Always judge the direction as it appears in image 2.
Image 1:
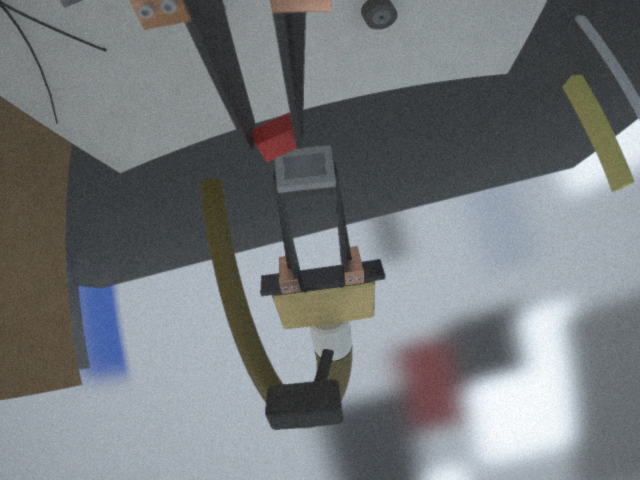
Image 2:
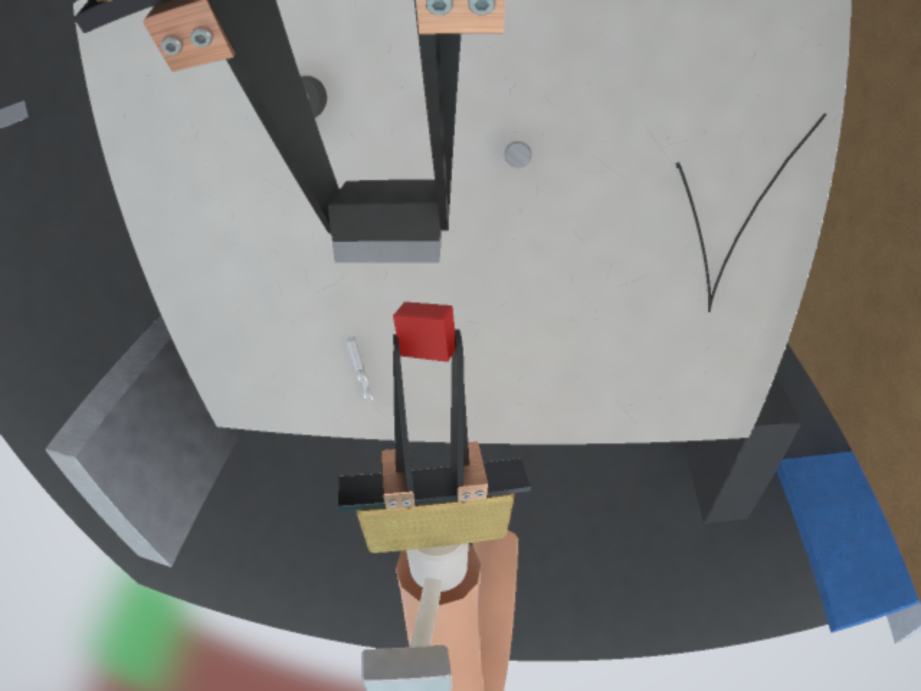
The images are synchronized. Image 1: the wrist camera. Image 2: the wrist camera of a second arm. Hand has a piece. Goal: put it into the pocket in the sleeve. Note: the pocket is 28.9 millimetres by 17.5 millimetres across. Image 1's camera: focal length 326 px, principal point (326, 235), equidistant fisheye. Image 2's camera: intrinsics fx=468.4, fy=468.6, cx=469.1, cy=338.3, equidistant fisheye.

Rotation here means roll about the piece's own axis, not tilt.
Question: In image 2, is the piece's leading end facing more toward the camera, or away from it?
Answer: toward
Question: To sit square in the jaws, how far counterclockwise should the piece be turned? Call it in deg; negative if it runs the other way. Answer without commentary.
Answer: 26
